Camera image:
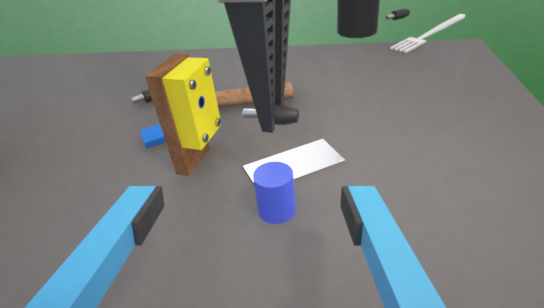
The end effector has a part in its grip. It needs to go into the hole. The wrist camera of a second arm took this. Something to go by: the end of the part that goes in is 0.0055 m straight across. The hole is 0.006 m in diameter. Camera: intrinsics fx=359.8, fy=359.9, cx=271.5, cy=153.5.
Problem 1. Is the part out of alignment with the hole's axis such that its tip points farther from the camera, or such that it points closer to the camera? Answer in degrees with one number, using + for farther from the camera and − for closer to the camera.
-5

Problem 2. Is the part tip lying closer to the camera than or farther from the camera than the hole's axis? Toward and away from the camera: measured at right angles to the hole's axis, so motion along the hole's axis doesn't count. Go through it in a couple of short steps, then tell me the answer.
Tip at [242, 113], hole at [201, 102]
Gap along the axis ≈ 25.1 mm
Pushed straight in, it lands at [204, 109]
Its miss has a component of 3.4 px farther from the camera
Scale that way ≈ 0.82 px/mm
Offset = 3.4 / 0.82 = 4.1 mm
Final answer: farther

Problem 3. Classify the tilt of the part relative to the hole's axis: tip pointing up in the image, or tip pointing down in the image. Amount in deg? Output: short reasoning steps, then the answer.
Tip at [242, 113]
30 mm back along its center line: [293, 115]
If it were straight, that would be at [292, 117]
The difference has a component of 2.2 px up in the image
At about 1.78 px/mm, that's 2.2 / 1.78 = 1.2 mm
Its rear end leans asin(1.2 / 30) = 2° that way, so its tip points down in the image
Final answer: 2° down

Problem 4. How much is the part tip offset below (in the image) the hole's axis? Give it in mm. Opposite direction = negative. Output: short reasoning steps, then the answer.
Tip at [242, 113], hole at [201, 102]
Gap along the axis ≈ 25.1 mm
Pushed straight in, it lands at [204, 109]
Its miss has a component of 7.1 px down in the image
Scale that way ≈ 1.68 px/mm
Offset = 7.1 / 1.68 = 4.2 mm
Final answer: 4.2
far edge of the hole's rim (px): [203, 102]
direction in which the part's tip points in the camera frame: [-0.97, -0.07, 0.22]
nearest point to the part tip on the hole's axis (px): [240, 105]
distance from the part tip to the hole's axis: 5.9 mm
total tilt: 6°
